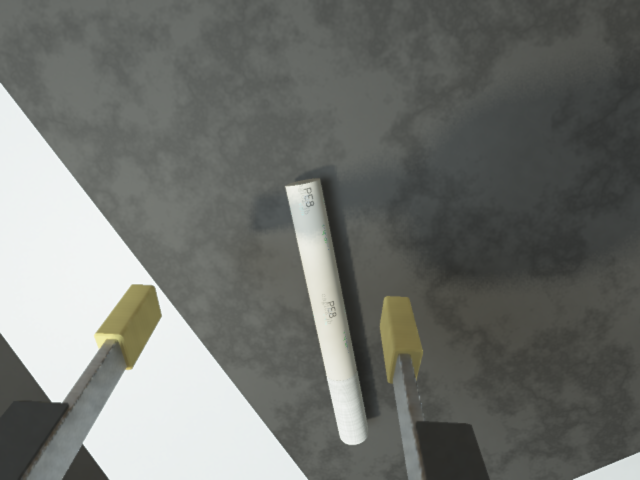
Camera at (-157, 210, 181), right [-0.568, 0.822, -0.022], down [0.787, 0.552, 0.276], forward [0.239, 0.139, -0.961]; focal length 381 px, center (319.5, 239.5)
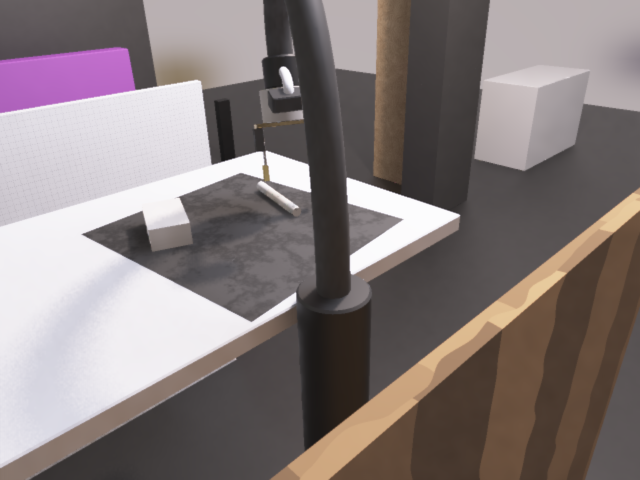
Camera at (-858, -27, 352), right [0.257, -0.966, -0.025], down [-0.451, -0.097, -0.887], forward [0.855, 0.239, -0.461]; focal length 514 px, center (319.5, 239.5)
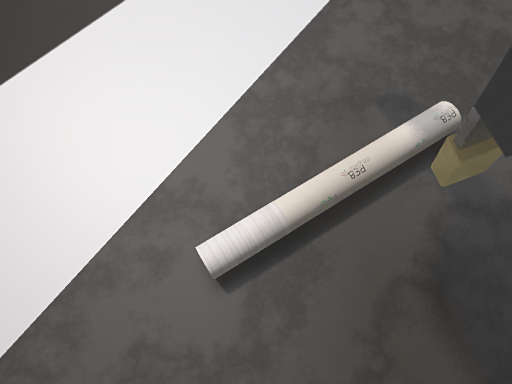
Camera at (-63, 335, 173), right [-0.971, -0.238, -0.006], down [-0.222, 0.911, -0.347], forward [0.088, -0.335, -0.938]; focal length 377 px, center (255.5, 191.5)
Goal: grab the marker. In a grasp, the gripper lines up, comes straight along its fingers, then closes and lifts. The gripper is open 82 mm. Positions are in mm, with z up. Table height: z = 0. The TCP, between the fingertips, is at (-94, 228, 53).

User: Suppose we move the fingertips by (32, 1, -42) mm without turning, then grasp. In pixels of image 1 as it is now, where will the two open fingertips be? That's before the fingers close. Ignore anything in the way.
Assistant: (167, 314) and (333, 322)

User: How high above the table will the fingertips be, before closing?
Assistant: 12 mm

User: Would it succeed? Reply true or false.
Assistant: false
